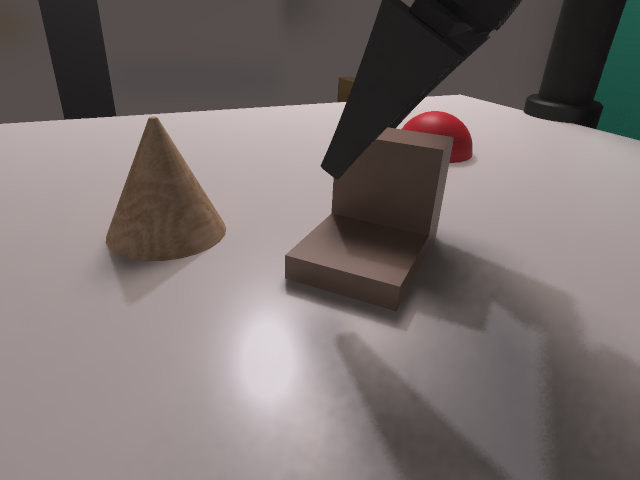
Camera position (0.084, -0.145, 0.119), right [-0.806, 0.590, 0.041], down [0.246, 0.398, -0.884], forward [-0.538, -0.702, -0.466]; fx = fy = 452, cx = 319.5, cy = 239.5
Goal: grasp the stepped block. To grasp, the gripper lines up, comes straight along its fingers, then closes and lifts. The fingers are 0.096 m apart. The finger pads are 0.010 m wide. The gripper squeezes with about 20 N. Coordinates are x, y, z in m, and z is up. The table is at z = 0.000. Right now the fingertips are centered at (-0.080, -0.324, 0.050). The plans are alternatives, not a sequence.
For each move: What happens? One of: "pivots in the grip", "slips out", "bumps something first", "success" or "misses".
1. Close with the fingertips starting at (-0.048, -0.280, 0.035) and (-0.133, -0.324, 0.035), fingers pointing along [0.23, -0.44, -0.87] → success
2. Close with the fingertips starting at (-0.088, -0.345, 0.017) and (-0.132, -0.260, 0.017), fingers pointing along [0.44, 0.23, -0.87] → slips out
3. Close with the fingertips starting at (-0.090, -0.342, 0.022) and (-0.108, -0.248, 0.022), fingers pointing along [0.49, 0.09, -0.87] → slips out
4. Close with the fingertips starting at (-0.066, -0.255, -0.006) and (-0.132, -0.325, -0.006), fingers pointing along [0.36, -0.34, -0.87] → bumps something first
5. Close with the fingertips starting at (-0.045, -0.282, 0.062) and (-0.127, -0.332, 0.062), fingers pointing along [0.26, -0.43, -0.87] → misses
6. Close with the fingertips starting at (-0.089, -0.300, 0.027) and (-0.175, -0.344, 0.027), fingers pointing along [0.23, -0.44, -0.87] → bumps something first
